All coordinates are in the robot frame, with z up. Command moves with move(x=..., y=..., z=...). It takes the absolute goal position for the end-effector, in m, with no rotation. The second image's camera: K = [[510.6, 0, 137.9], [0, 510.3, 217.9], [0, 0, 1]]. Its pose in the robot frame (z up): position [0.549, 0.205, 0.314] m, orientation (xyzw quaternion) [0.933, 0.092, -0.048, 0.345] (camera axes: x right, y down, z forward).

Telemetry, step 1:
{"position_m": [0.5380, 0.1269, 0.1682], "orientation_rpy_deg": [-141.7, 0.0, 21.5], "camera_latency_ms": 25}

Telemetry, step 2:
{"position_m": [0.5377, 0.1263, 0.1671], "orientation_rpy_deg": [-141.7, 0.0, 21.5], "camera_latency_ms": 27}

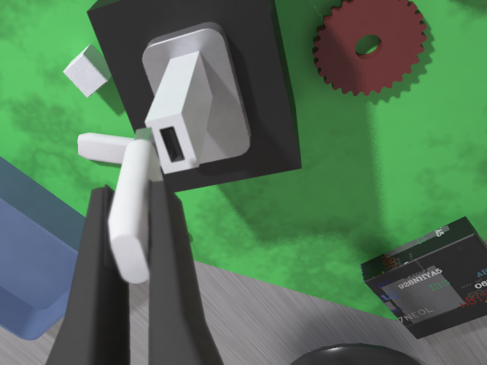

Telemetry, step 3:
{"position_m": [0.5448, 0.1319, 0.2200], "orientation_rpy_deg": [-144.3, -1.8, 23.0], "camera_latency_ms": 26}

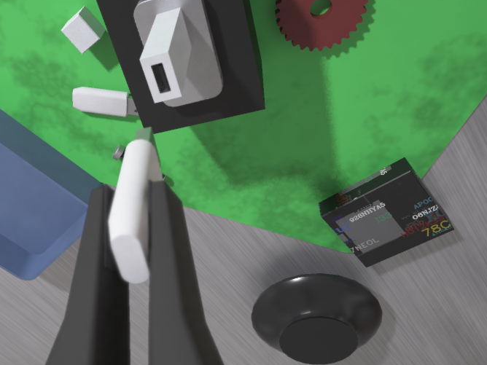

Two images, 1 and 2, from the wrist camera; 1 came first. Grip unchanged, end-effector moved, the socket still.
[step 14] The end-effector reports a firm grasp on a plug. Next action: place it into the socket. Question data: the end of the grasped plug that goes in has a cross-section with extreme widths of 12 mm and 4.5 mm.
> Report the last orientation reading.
[-144.3, -1.8, 23.0]
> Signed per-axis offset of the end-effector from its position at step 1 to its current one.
[0.0068, 0.0050, 0.0518]
